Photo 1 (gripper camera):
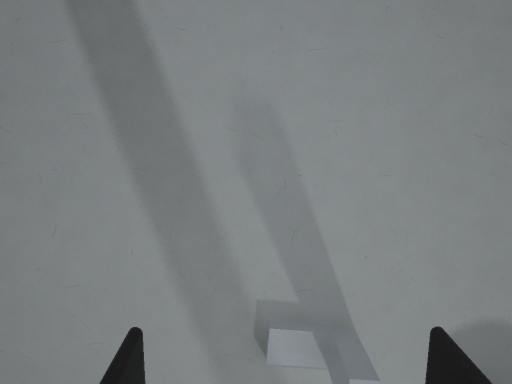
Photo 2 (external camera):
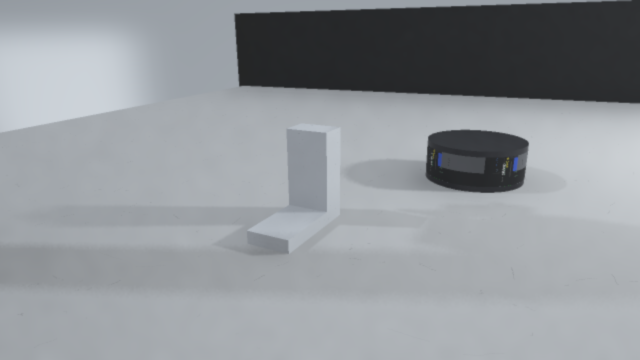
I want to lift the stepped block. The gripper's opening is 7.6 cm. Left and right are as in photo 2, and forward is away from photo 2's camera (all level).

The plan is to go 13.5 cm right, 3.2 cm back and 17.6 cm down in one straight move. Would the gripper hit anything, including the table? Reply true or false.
true
